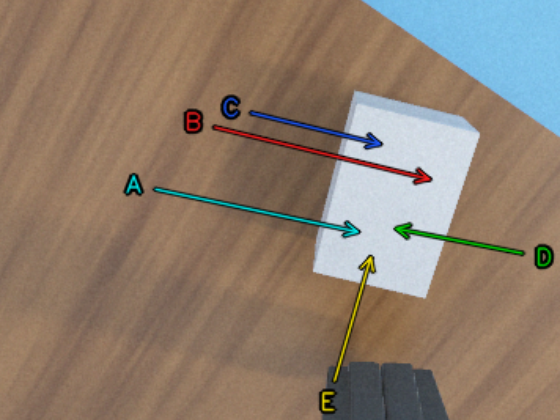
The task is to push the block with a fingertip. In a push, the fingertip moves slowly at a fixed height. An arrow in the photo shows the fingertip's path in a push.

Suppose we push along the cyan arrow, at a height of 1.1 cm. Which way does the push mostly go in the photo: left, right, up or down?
right

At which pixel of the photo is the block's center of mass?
(389, 192)

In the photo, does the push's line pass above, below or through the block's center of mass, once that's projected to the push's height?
Below it

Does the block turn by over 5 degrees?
Yes
